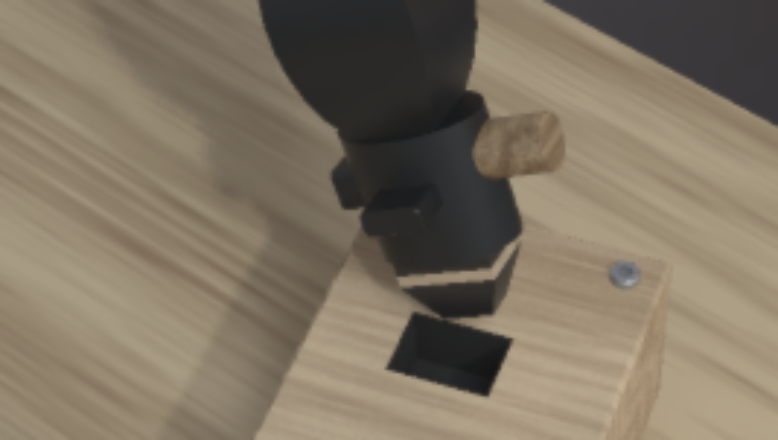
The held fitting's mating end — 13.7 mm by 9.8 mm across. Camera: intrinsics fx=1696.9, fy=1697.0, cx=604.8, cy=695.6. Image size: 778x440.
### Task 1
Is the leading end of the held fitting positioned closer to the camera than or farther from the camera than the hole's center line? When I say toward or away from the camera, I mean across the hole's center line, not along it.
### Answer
Farther
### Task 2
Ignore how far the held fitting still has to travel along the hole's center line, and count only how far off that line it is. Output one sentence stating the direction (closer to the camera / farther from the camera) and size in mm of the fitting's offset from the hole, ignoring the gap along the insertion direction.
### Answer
The fitting is 4.3 mm farther from the camera.
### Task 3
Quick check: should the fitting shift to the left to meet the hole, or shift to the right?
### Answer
It should shift to the left.
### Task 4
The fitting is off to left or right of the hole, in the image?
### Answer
Right
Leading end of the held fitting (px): (475, 307)
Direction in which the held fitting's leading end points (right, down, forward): [0.25, 0.73, 0.63]
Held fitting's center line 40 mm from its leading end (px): (374, 12)
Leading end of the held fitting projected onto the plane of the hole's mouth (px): (476, 328)
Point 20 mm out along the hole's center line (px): (443, 249)
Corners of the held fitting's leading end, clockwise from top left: (458, 298), (506, 295), (493, 315), (444, 319)
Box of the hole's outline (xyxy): [385, 311, 513, 397]
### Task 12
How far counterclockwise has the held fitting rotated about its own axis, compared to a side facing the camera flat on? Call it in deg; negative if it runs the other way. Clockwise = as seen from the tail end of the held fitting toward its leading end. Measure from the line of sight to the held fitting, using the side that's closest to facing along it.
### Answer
-30
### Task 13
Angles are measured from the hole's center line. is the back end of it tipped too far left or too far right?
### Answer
left
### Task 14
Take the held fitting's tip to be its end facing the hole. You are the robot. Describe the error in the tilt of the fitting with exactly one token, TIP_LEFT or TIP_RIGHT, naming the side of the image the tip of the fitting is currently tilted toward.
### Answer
TIP_RIGHT
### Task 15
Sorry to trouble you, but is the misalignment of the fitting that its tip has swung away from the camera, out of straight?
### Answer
No
